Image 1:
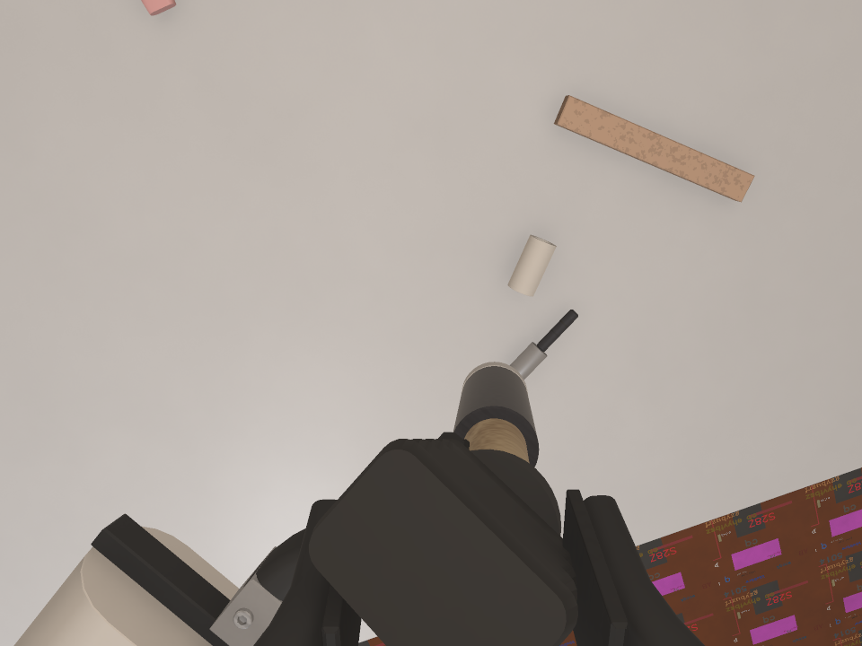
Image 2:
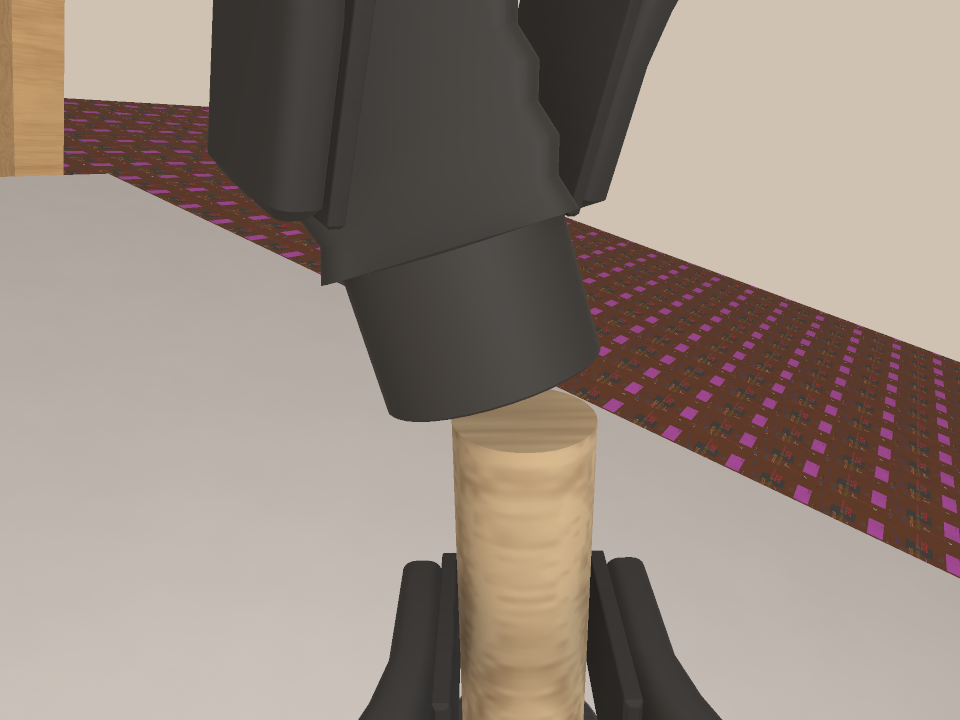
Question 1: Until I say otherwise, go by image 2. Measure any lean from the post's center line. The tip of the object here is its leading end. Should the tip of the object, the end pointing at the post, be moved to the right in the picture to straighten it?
No

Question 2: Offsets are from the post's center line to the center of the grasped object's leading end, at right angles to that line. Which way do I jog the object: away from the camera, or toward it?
toward

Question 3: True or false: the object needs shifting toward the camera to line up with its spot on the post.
True

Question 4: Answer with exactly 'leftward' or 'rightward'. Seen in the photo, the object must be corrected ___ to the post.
rightward

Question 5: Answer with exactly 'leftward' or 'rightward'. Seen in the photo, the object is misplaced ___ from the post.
leftward

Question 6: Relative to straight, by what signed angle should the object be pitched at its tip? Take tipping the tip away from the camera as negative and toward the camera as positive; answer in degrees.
-8°

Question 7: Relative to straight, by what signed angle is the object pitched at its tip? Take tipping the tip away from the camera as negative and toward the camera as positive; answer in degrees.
+8°
